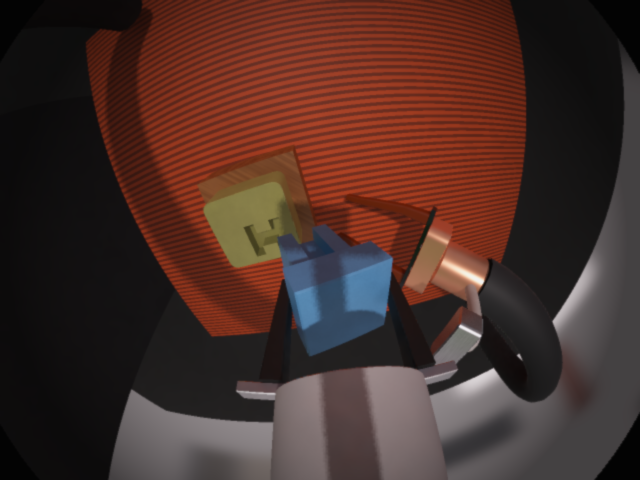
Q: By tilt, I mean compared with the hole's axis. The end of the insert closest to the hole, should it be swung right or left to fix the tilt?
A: It should be swung right.

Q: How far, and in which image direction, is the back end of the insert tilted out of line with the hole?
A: 17° to the right

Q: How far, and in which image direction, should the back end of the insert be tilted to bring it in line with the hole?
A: 17° to the left

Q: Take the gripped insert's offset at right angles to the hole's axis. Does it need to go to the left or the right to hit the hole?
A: left

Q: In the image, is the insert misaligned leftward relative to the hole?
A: No

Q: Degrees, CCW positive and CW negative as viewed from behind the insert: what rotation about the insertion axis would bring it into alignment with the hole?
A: 9°

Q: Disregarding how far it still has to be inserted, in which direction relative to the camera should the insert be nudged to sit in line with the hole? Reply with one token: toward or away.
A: away

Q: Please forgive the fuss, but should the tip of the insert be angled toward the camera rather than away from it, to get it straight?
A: Yes

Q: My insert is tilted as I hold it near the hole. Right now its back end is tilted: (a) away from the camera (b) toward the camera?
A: b
